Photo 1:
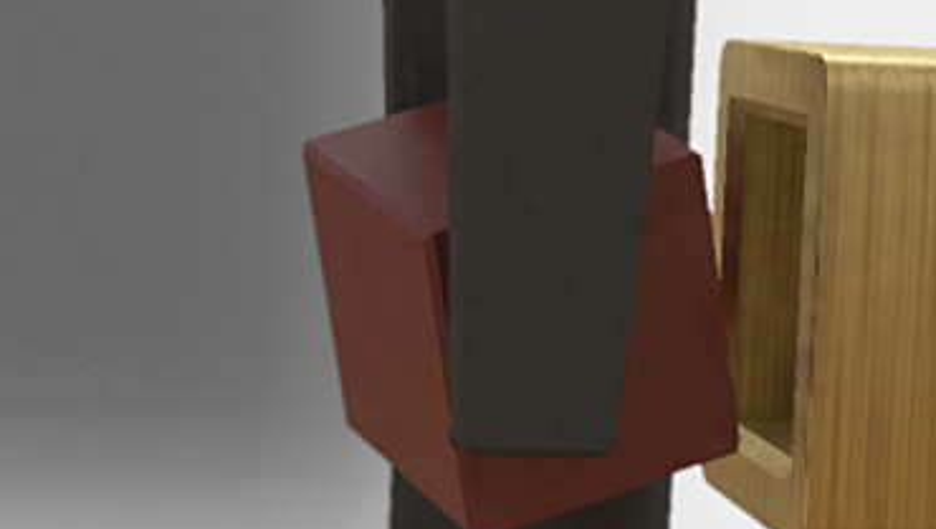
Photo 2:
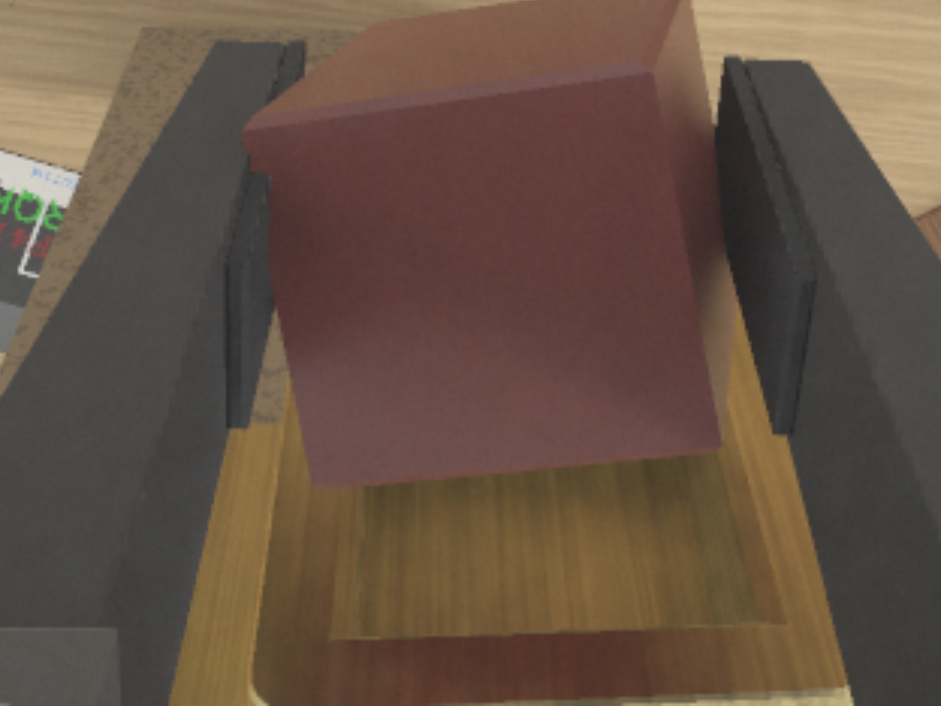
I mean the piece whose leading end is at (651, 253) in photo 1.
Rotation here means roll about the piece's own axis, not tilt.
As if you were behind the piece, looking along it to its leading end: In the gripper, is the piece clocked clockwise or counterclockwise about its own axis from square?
Clockwise
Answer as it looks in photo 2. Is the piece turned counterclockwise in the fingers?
No
